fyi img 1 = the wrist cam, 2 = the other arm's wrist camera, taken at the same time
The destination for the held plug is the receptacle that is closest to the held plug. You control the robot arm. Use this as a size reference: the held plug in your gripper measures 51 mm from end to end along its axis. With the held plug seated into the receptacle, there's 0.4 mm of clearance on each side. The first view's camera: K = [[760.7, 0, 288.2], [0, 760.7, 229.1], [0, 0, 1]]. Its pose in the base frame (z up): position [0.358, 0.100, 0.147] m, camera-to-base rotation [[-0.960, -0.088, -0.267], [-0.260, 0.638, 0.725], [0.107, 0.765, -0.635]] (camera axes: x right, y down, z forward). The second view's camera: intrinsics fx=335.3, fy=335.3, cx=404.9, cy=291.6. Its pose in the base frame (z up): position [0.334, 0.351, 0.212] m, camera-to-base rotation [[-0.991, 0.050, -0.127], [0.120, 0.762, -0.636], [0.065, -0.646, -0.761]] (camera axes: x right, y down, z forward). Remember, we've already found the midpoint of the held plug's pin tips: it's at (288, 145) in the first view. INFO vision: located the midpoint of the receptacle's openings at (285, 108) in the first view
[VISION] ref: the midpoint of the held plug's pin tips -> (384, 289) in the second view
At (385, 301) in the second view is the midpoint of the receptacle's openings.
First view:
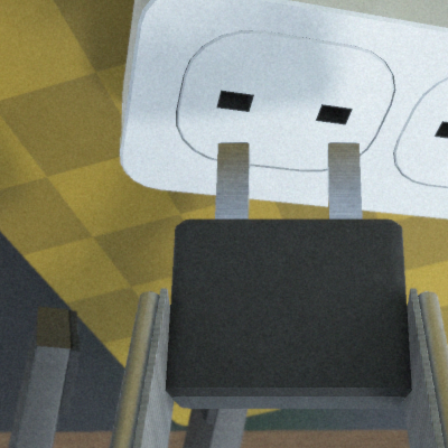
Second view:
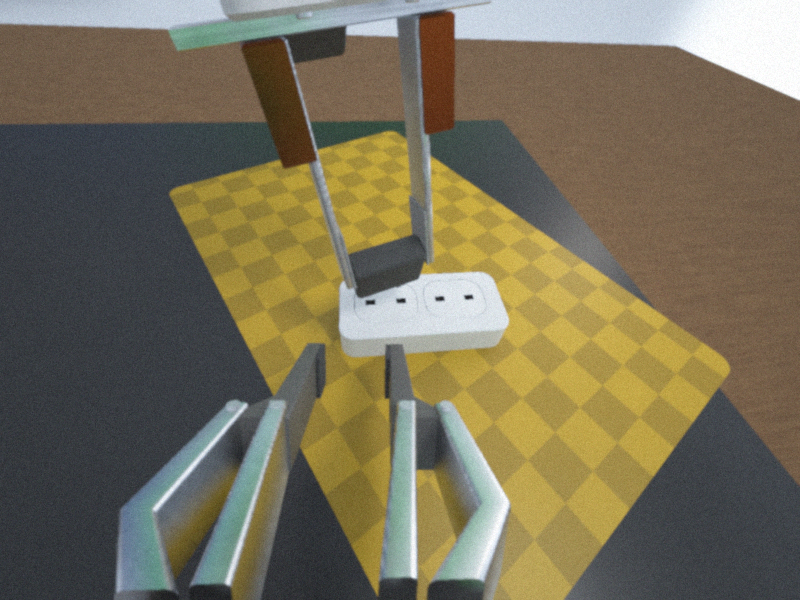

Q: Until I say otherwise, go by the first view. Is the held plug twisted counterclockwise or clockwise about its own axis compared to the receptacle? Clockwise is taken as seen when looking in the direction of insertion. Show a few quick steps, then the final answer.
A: Across its leading end, its midline runs from (218, 145) to (358, 145)
Matched to the receptacle, that would run from (220, 136) to (354, 154)
So it's rolled about 16° counterclockwise
So: Counterclockwise
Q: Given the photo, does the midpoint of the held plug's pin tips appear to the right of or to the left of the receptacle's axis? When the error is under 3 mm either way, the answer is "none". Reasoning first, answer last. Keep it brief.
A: Leading end at (288, 145), receptacle at (285, 108)
Gap along the axis ≈ 12.6 mm
Pushed straight in, it lands at (282, 104)
Its miss has a component of 2.6 px left
Scale that way ≈ 4.68 px/mm
Offset = 2.6 / 4.68 = 0.6 mm
So: none
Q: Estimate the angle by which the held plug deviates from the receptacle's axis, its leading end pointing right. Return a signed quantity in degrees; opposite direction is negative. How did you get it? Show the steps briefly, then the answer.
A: Leading end at (288, 145)
50 mm back along its center line: (288, 394)
If it were straight, that would be at (321, 361)
The difference has a component of 39.9 px left
At about 5.89 px/mm, that's 39.9 / 5.89 = 6.8 mm
Its tail end leans asin(6.8 / 50) = 8° that way, so its leading end points right
So: +8
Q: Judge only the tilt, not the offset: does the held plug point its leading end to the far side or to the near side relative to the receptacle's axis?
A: Near side
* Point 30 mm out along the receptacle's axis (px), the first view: (302, 213)
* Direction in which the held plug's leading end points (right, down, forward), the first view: [0.00, -0.93, 0.37]
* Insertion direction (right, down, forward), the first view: [-0.11, -0.76, 0.64]
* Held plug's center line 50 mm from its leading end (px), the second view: (387, 256)
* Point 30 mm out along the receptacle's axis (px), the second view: (386, 272)
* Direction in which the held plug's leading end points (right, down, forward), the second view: [-0.08, 0.36, 0.93]
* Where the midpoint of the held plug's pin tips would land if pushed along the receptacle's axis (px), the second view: (384, 300)
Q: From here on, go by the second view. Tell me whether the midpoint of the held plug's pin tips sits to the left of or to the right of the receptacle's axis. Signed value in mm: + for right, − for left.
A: -1.0
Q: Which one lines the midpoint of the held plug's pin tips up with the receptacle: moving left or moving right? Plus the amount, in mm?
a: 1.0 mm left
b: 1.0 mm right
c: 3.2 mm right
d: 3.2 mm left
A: b
